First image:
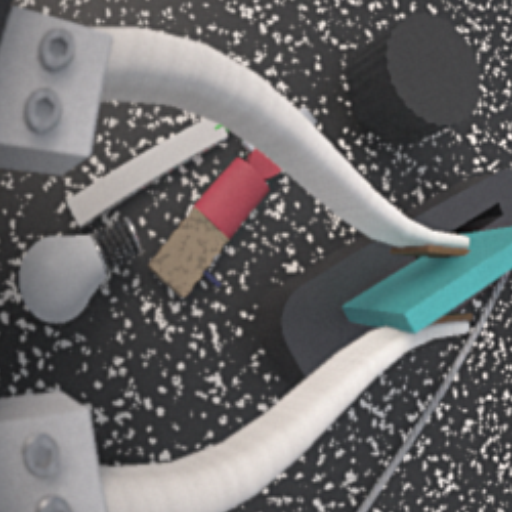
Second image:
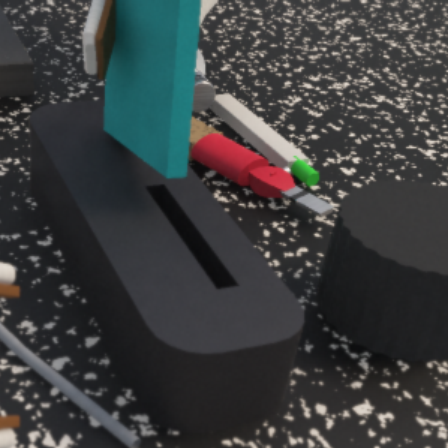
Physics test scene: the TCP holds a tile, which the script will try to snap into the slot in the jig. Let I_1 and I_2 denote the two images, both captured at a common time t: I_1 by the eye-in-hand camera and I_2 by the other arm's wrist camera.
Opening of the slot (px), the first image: x=462, y=233
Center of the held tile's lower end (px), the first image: x=406, y=275
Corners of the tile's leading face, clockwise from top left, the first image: x=341, y=306, x=458, y=235, x=465, y=249, x=349, y=321
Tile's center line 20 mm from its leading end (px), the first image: x=435, y=274
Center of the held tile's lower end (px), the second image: x=141, y=152
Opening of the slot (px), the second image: x=188, y=232
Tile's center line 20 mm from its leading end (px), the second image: x=146, y=75
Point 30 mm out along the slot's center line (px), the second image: x=203, y=118
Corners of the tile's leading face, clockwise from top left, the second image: x=103, y=130, x=120, y=129, x=186, y=177, x=166, y=178
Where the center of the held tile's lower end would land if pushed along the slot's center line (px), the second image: x=140, y=168
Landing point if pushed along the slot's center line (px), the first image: x=397, y=276

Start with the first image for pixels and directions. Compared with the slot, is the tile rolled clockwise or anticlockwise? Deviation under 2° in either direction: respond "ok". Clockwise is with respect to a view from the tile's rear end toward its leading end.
ok

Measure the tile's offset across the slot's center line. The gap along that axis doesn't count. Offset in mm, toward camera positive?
31.3 mm

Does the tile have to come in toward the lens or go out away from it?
out

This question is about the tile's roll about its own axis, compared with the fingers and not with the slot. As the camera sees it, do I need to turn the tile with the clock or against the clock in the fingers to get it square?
with

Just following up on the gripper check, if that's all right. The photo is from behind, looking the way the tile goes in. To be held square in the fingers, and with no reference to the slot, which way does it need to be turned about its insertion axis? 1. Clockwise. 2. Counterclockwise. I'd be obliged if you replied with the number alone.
1

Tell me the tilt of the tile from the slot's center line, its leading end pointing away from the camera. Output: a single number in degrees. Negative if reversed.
12

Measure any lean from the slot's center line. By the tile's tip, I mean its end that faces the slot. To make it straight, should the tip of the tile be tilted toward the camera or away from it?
The tip should be tilted 12° toward the camera.

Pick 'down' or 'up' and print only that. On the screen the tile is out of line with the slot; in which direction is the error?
down

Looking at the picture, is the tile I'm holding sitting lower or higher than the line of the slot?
lower

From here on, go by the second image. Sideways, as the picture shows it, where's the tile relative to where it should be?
Too far left

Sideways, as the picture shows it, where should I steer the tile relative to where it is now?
Further right
